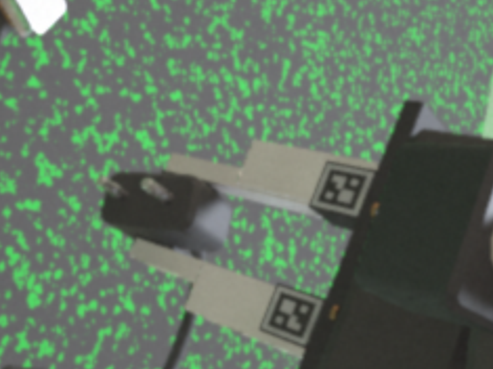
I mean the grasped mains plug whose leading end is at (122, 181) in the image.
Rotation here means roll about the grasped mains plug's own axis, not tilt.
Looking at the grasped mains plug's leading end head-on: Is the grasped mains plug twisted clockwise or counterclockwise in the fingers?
Counterclockwise
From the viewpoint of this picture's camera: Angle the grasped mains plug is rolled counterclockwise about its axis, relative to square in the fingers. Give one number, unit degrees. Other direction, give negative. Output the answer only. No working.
11.7
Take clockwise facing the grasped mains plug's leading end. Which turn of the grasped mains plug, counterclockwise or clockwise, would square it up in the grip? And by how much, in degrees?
Clockwise, 11.7°
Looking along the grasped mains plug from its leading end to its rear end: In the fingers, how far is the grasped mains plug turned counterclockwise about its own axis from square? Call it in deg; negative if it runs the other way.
11.7
